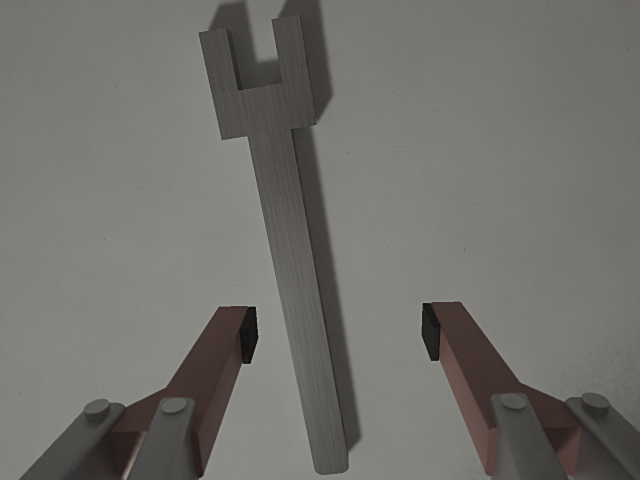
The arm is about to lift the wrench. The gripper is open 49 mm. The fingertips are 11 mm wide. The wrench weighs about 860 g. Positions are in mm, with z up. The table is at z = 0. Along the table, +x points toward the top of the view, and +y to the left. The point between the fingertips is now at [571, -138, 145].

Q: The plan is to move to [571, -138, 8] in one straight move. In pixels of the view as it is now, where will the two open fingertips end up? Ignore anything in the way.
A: [294, 212] and [378, 210]

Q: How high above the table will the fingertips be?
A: 8 mm

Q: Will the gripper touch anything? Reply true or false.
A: true

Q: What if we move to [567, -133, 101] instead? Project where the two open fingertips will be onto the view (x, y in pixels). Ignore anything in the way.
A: [264, 278] and [389, 275]

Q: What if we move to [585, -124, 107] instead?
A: [236, 239] and [368, 236]
